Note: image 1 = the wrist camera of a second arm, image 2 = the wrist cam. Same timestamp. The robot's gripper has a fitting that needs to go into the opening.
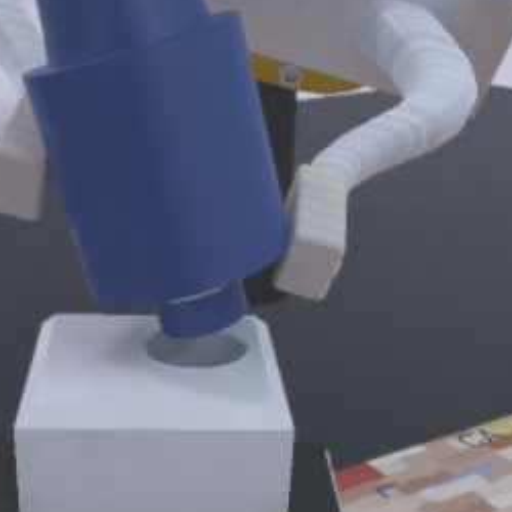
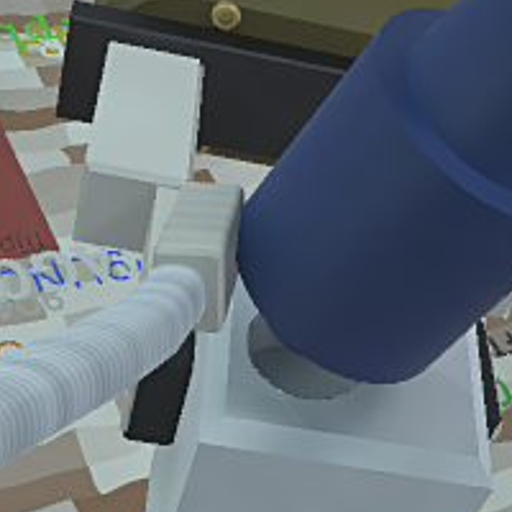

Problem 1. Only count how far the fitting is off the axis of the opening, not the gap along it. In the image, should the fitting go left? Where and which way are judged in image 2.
No
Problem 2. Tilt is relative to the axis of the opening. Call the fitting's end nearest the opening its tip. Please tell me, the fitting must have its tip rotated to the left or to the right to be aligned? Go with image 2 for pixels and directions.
To the right.
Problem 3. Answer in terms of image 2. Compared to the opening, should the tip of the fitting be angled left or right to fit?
Right.
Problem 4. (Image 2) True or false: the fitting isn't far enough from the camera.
False
